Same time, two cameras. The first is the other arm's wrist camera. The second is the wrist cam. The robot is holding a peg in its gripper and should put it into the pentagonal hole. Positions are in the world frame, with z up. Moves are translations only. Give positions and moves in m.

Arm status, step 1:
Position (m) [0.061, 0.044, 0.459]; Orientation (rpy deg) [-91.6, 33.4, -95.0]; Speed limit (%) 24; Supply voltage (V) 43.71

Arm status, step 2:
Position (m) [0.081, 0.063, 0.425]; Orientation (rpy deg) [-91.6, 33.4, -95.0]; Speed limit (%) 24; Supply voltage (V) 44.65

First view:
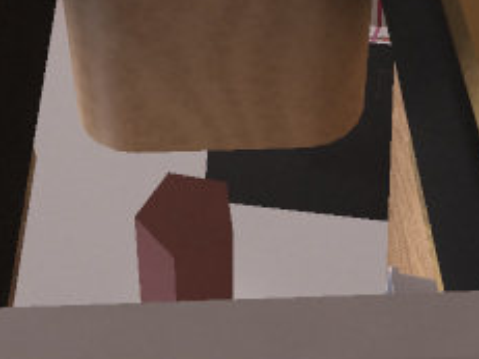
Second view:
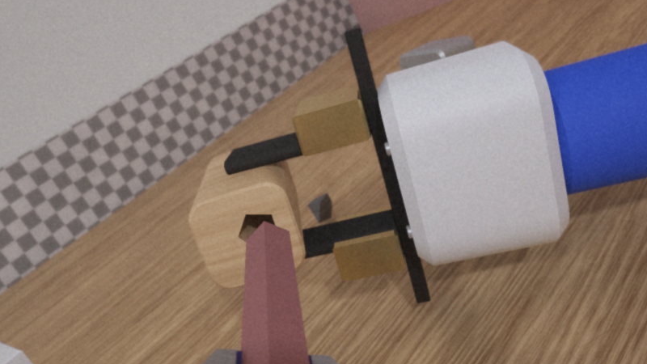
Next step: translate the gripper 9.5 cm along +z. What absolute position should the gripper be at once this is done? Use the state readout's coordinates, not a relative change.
[0.081, 0.063, 0.520]

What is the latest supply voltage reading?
44.65 V

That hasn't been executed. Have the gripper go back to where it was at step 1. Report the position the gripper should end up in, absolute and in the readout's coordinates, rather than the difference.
[0.061, 0.044, 0.459]
